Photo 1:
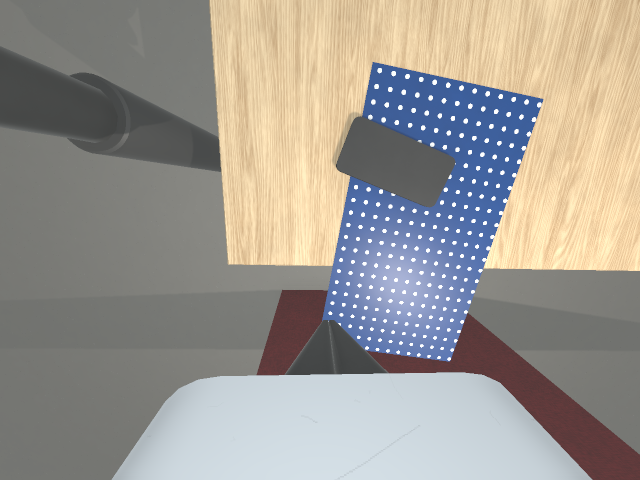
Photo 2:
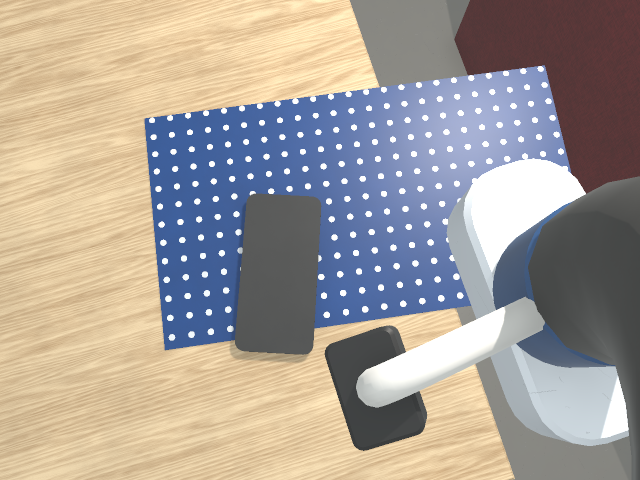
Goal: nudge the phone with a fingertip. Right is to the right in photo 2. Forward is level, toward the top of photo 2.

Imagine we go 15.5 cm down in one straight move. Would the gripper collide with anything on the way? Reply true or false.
false
